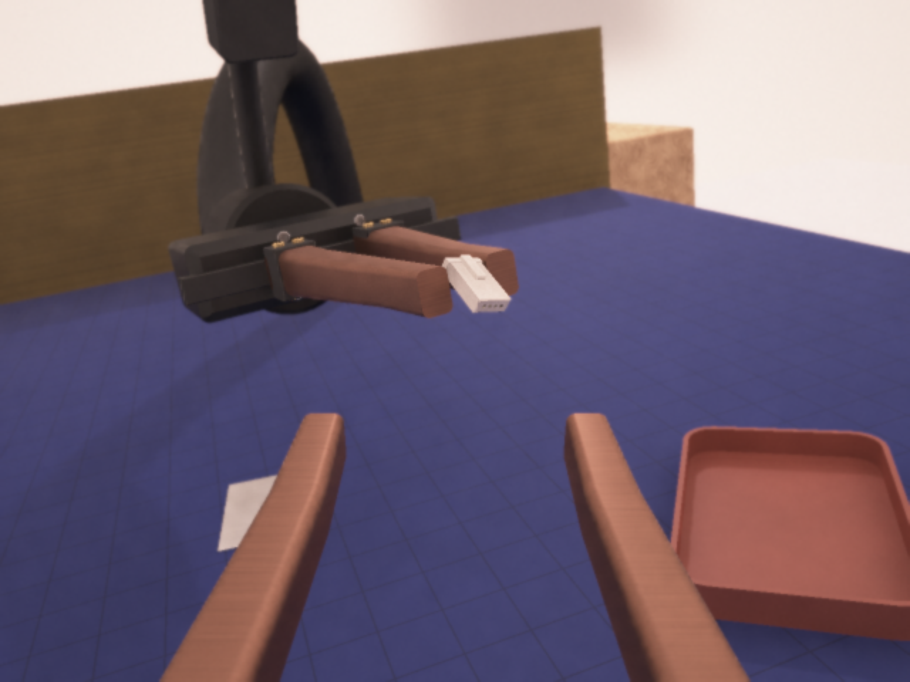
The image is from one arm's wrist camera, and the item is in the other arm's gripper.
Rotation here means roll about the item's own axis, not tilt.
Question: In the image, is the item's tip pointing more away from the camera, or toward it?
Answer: Toward

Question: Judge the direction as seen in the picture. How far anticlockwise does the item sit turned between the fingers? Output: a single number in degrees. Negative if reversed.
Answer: -17

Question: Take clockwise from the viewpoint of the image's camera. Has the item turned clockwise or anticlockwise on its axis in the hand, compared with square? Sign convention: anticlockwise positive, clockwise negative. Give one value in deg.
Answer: -17

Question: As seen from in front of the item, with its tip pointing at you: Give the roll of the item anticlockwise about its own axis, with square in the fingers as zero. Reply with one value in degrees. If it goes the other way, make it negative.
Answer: -17
